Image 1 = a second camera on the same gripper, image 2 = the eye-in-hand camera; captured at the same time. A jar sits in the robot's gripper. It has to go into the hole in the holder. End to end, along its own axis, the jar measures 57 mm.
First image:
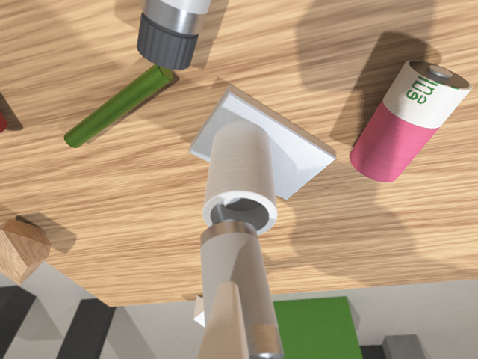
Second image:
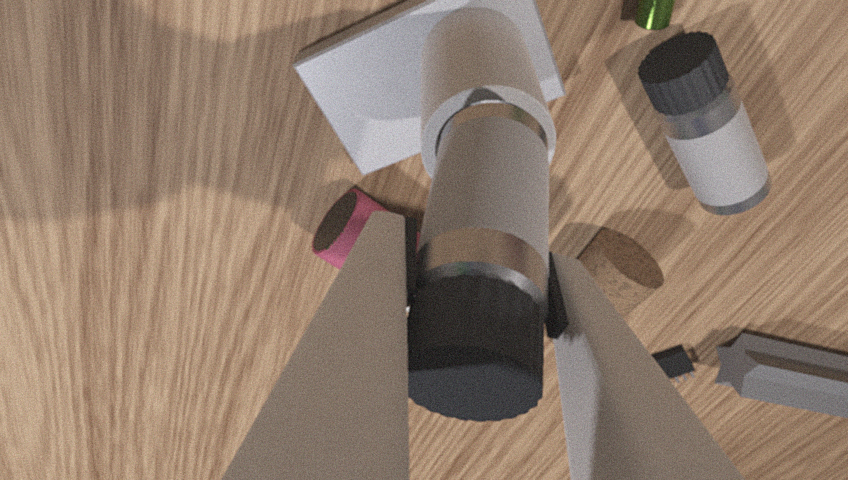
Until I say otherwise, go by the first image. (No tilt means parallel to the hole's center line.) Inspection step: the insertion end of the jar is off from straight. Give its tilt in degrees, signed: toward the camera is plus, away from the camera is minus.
4°
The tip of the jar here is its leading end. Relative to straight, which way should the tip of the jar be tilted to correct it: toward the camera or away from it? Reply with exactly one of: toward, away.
away
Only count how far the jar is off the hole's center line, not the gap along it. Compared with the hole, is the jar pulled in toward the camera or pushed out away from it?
Pushed out
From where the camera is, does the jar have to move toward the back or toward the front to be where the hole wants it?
front
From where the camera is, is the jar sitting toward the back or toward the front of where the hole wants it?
back
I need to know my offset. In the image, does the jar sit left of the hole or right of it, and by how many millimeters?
Left of it, 4.4 mm
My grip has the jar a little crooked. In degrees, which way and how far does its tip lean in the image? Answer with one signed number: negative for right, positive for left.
10°
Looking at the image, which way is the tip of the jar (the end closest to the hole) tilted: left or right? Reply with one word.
left
